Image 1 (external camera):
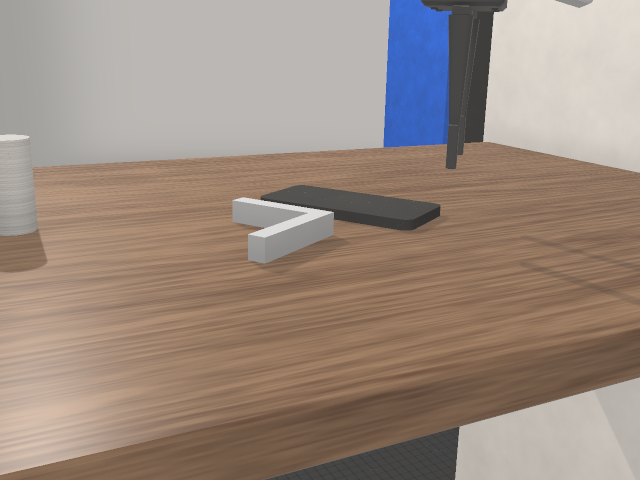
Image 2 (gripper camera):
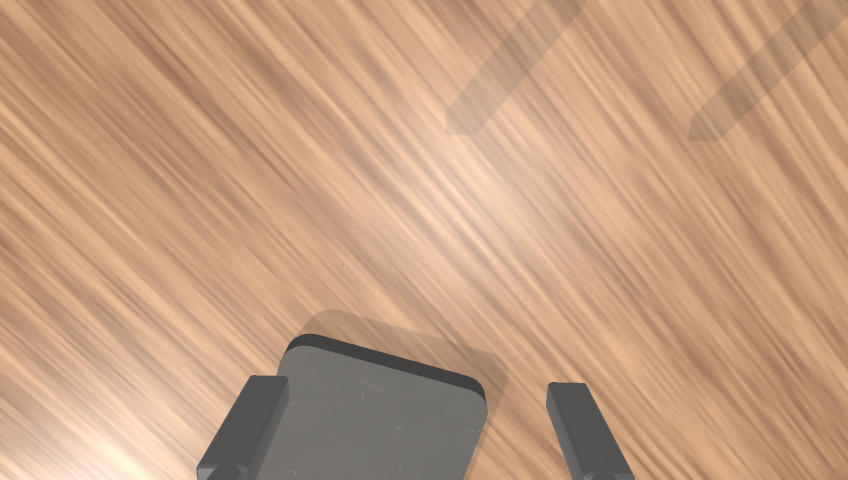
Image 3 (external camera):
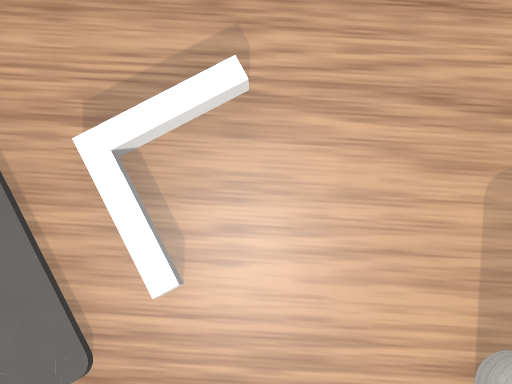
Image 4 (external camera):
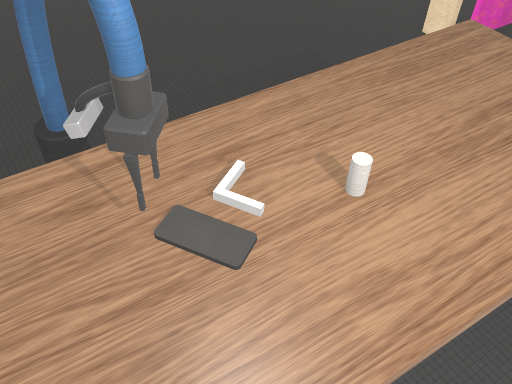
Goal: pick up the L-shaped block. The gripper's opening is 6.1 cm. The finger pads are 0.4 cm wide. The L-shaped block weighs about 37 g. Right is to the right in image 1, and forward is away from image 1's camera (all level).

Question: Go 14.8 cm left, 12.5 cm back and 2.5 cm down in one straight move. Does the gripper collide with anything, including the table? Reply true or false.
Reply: false
